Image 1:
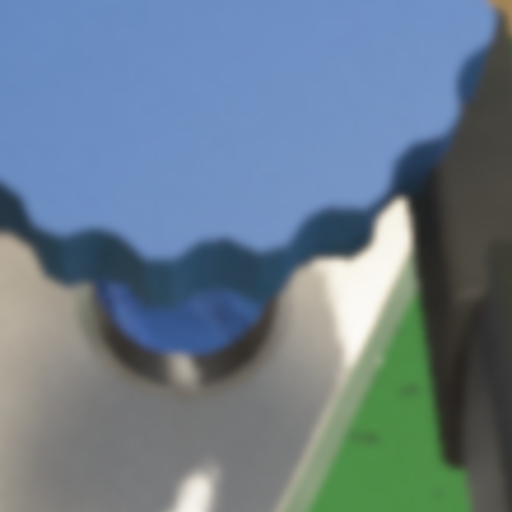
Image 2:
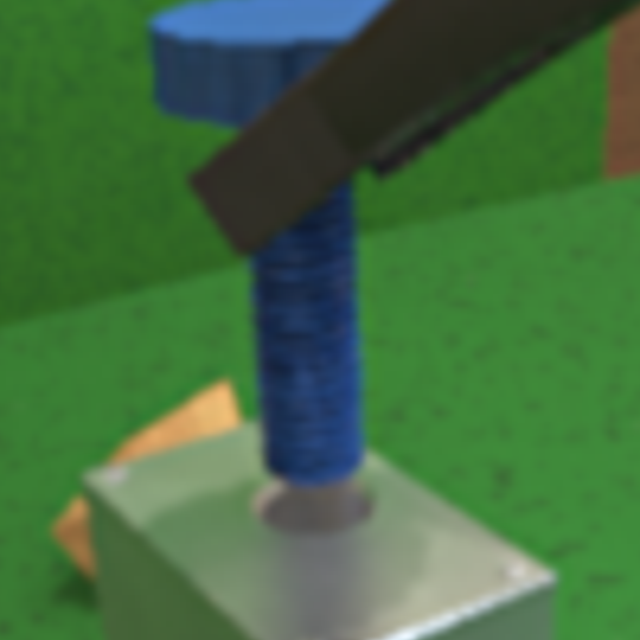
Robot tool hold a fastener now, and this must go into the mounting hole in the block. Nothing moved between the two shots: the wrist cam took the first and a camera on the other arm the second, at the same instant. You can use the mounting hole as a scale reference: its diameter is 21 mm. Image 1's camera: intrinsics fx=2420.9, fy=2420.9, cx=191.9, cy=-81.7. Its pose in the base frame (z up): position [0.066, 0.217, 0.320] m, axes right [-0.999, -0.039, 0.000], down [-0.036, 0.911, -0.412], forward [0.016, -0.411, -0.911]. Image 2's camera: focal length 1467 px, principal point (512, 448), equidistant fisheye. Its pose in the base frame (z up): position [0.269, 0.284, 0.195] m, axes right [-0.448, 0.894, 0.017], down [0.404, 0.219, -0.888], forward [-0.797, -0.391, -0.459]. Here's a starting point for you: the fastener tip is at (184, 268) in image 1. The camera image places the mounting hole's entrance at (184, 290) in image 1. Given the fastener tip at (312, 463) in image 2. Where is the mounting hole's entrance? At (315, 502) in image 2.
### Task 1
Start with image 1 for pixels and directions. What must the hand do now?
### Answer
It's lined up and straight, so push it straight in.

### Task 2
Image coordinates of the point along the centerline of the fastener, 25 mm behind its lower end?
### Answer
(184, 196)

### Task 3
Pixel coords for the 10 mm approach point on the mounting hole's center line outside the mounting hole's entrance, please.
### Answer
(184, 265)

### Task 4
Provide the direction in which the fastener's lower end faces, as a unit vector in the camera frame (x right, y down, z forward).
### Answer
[0.00, 0.42, 0.91]

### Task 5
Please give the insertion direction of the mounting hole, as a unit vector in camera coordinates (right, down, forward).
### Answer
[0.00, 0.41, 0.91]

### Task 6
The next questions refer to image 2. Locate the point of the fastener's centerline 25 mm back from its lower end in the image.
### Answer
(306, 339)

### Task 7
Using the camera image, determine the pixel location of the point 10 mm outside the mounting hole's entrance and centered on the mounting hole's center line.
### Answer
(312, 456)

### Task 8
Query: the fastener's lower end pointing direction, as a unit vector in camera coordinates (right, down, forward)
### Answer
[-0.01, 0.89, 0.46]

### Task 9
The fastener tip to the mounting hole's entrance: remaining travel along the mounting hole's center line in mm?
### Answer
8.5 mm

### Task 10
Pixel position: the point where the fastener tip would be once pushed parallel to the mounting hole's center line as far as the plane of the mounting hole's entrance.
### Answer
(314, 502)

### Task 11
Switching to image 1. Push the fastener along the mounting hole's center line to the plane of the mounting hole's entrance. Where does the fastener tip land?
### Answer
(184, 289)

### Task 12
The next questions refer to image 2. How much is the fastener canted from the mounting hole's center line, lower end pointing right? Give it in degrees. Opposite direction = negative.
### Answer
0

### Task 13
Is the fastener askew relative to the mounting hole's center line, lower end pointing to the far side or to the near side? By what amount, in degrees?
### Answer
0 degrees
